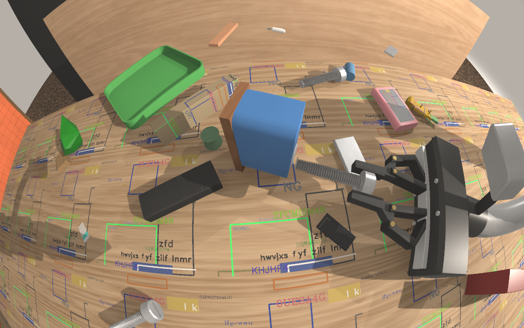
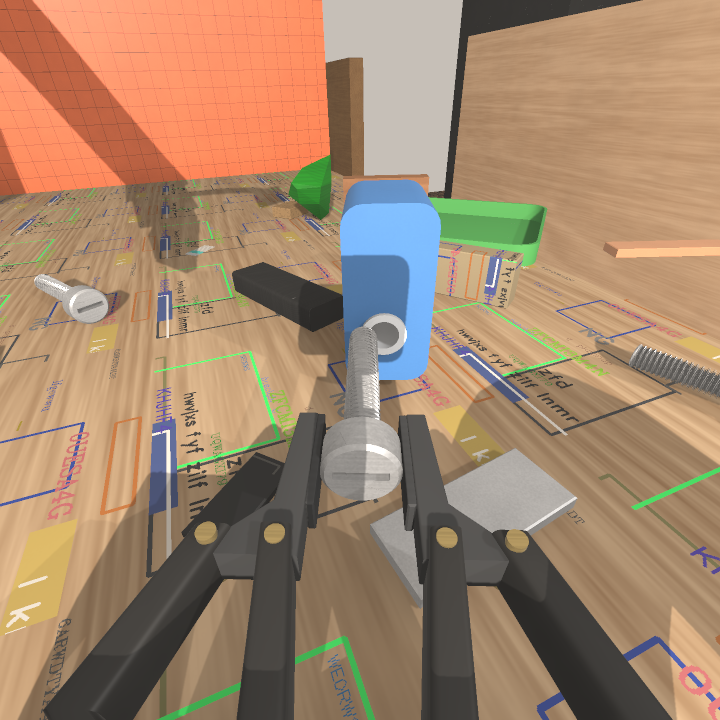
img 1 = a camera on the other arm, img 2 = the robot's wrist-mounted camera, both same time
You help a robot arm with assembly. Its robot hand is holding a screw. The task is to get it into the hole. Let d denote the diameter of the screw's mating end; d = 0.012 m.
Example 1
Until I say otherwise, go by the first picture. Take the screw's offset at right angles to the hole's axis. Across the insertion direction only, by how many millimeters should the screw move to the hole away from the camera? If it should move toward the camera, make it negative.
+4.5 mm
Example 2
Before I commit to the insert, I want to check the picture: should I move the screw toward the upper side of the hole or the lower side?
Move it toward the upper side in the picture.
